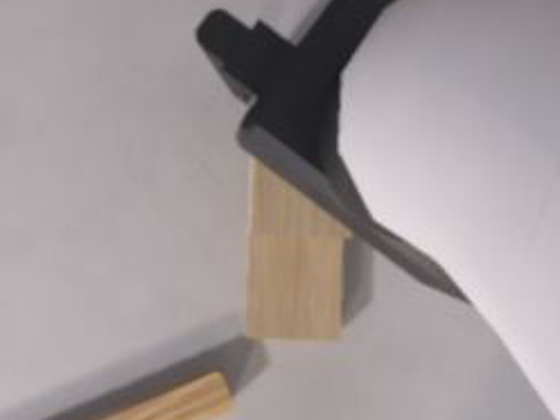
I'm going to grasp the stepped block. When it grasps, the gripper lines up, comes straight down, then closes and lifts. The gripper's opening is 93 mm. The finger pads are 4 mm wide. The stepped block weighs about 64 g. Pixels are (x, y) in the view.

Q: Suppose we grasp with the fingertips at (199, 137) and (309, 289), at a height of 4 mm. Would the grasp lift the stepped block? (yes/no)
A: no
